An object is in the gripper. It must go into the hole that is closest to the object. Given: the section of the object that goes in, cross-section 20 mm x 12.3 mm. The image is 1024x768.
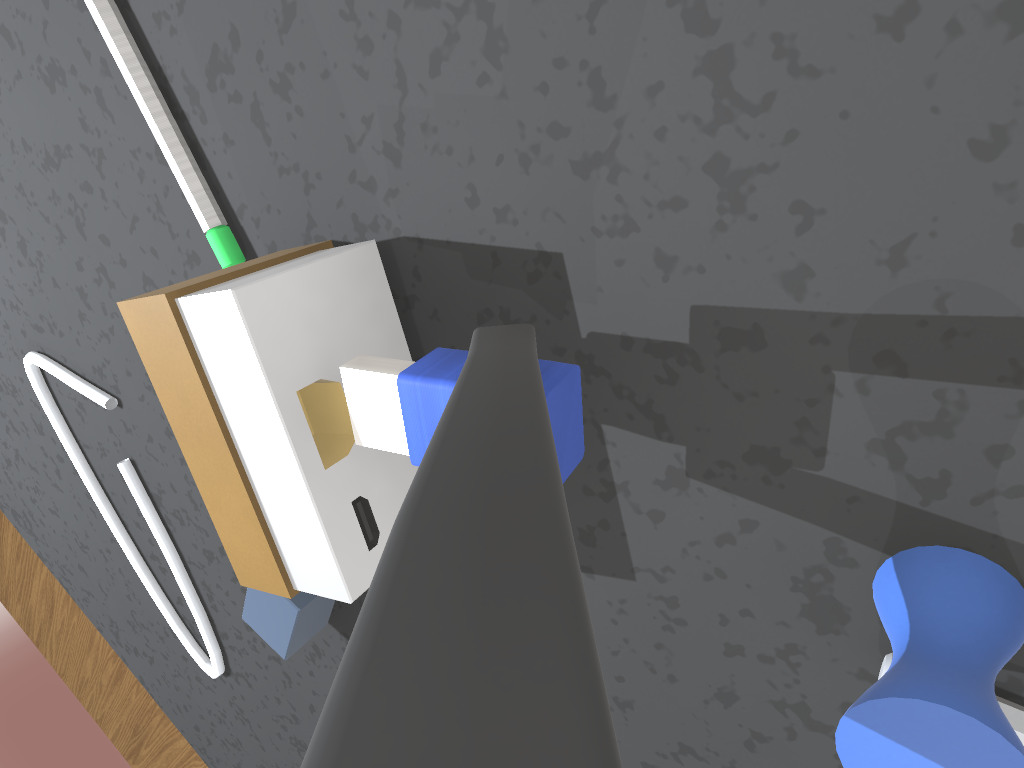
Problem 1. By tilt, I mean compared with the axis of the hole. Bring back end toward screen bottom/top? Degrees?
Toward screen top, 8°
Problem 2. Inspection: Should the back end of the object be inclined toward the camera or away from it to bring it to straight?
The back end should be inclined 9° toward the camera.
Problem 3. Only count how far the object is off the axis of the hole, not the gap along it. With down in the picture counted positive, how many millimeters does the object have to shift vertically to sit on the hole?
6.0 mm
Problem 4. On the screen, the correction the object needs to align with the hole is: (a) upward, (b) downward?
(b) downward
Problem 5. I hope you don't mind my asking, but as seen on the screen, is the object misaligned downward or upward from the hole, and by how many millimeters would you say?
Upward, 6.0 mm
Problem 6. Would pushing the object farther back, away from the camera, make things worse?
Yes
